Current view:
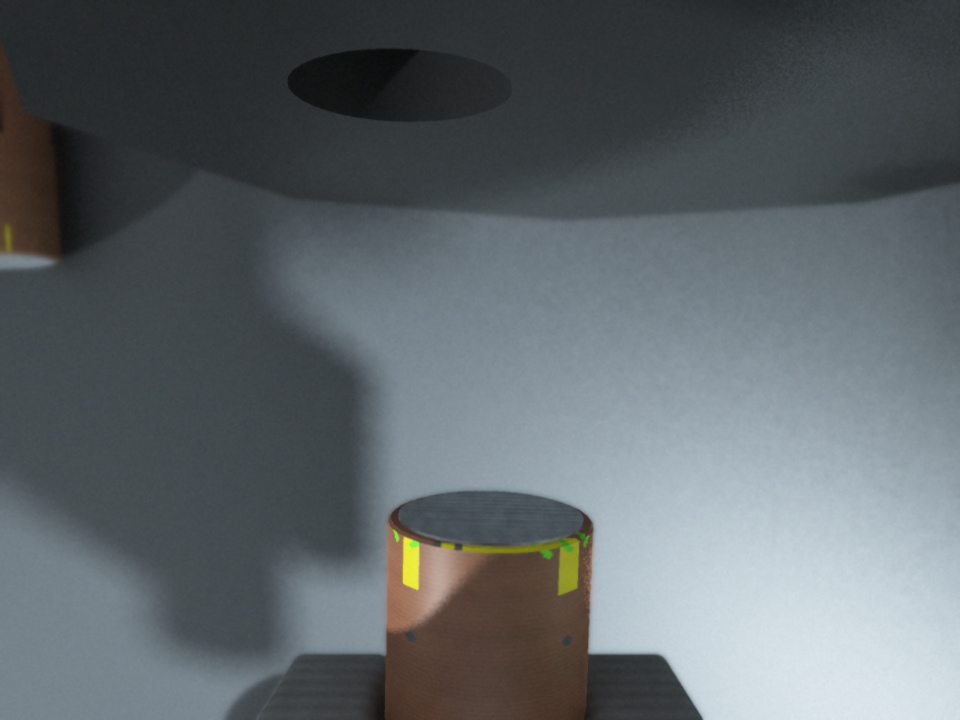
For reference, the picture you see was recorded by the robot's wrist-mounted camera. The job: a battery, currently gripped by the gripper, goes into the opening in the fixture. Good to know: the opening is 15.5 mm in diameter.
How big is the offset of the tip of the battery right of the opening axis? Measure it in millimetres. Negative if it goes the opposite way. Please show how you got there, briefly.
Tip at (490, 513), opening at (401, 90)
Gap along the axis ≈ 29.5 mm
Pushed straight in, it lands at (490, 91)
Its miss has a component of 89.5 px right
Scale that way ≈ 14.38 px/mm
Offset = 89.5 / 14.38 = 6.2 mm
Answer: 6.2
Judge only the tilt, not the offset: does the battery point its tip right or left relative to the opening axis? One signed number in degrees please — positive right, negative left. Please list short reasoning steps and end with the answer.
Tip at (490, 513)
10 mm back along its center line: (486, 651)
If it were straight, that would be at (490, 657)
The difference has a component of 3.4 px left
At about 14.19 px/mm, that's 3.4 / 14.19 = 0.2 mm
Its tail end leans asin(0.2 / 10) = 1° that way, so its tip points right
Answer: 1
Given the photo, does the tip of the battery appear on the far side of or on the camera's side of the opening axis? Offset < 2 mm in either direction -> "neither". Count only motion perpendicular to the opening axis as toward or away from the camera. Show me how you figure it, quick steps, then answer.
Tip at (490, 513), opening at (401, 90)
Gap along the axis ≈ 29.5 mm
Pushed straight in, it lands at (490, 91)
Its miss has a component of 0.3 px away from the camera
Scale that way ≈ 4.63 px/mm
Offset = 0.3 / 4.63 = 0.1 mm
Answer: neither
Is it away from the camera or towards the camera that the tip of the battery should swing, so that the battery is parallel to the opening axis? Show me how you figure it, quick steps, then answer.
Tip at (490, 513)
10 mm back along its center line: (486, 651)
If it were straight, that would be at (490, 657)
The difference has a component of 5.1 px away from the camera
At about 5.06 px/mm, that's 5.1 / 5.06 = 1.0 mm
Its tail end leans asin(1.0 / 10) = 6° that way, so its tip points towards the camera
Answer: away
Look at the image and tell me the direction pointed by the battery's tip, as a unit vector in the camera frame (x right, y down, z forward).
[0.03, -0.99, -0.10]
